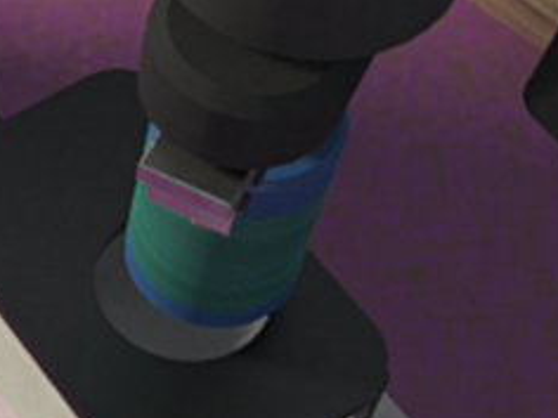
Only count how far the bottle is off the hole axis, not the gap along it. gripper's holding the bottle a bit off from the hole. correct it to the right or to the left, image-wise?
to the left
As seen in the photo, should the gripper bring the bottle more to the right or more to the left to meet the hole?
It should bring it more to the left.
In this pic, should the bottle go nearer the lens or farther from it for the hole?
Nearer
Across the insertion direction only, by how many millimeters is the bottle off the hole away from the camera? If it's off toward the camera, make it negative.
+4.8 mm
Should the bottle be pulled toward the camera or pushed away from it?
pulled
